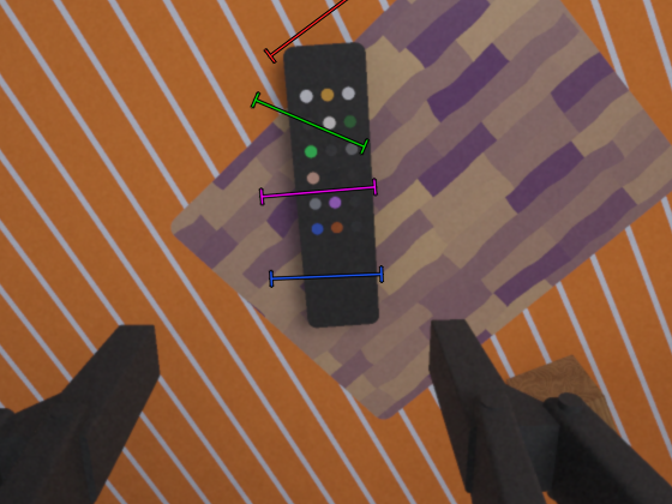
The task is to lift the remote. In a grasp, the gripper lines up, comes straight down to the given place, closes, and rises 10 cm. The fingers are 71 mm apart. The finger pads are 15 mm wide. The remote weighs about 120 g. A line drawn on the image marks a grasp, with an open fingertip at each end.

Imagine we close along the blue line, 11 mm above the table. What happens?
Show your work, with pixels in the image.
Open fingertips: [271, 278] and [381, 274]
Way in: clear.
The fingers overlap it by 8 mm from their tips.
Width at the pads: 46 mm
Once gripped, the pads press on it head-on.
Weight: about 120 g
Center of mass: [334, 192], 55 mm horizontally from the middle of where it's gripped
The pads can hold that.
Answer: It's held firmly, and lifts cleanly.
